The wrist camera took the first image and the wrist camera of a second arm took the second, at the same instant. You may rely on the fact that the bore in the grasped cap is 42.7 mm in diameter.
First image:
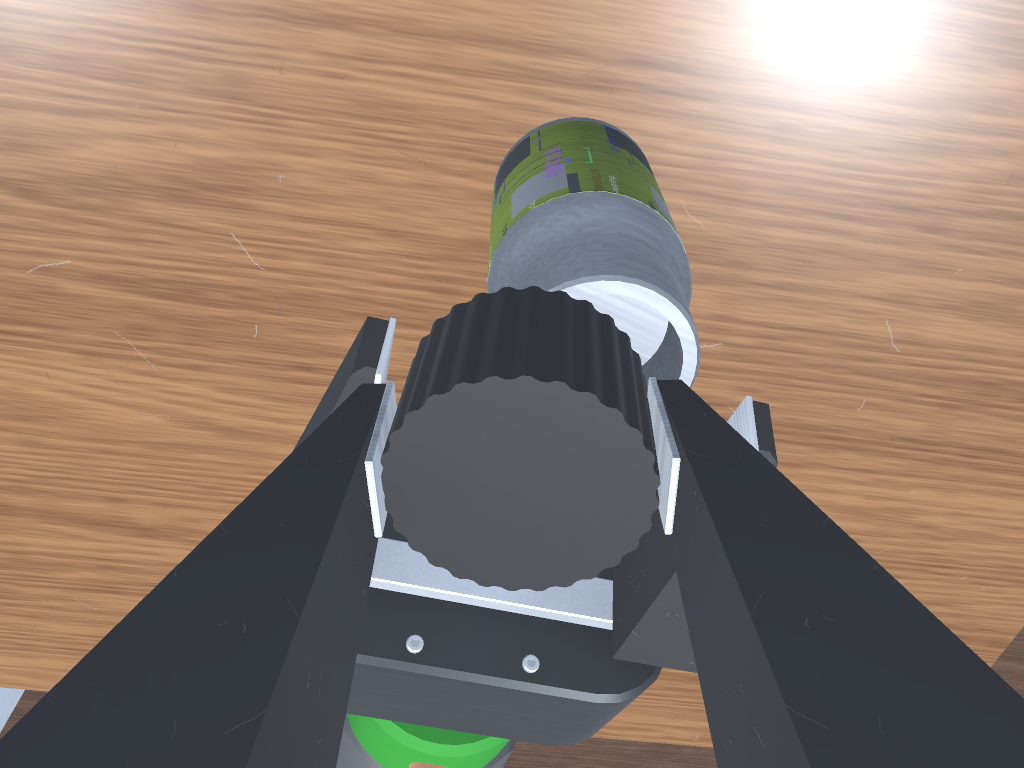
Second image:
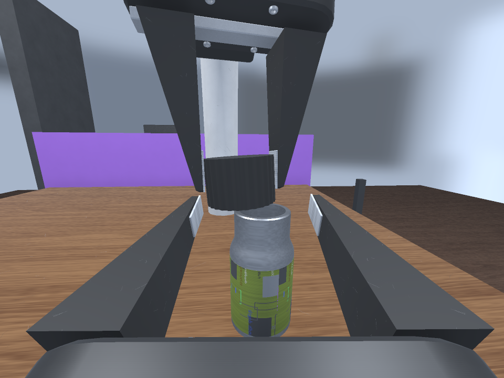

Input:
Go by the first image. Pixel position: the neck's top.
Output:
(600, 366)
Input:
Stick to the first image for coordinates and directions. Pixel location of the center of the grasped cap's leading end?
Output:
(526, 392)
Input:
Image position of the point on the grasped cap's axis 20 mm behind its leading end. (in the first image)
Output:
(521, 453)
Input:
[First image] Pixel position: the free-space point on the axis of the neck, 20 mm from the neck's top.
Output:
(610, 424)
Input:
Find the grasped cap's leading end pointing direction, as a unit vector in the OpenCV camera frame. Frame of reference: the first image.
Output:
[0.06, -0.55, 0.84]
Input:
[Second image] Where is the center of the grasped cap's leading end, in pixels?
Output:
(241, 201)
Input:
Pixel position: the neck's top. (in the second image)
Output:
(262, 209)
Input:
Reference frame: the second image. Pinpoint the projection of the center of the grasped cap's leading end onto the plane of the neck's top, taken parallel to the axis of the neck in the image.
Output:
(241, 211)
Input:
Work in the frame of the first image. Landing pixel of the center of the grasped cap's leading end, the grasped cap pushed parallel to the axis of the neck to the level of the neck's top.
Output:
(526, 370)
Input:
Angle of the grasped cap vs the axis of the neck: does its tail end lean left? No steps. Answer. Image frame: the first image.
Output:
Yes
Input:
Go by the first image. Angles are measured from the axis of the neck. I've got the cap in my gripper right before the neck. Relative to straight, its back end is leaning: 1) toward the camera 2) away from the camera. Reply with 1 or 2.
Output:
1
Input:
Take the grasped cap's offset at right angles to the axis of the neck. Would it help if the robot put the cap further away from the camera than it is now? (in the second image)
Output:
Yes
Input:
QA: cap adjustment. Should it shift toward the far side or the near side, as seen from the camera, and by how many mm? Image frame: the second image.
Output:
Far side, 4.7 mm
